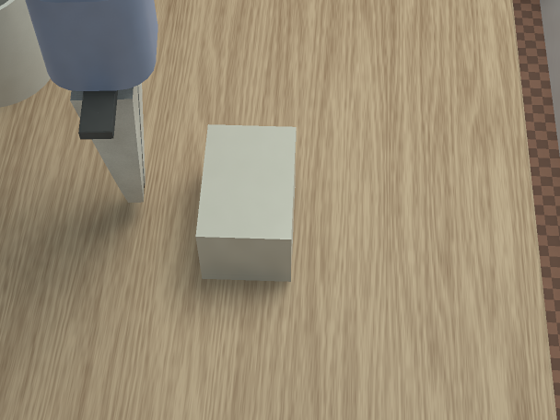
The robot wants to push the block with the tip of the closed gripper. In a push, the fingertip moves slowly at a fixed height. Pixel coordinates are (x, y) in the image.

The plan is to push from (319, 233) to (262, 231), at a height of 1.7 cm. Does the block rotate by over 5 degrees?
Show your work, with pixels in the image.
In the image, it goes mostly left.
The center of mass is at (249, 202). Projected to the push's height, it's at (249, 208).
The push's line passes below the center of mass.
Pushing left, below the center of mass, turns it clockwise.
Answer: Yes.
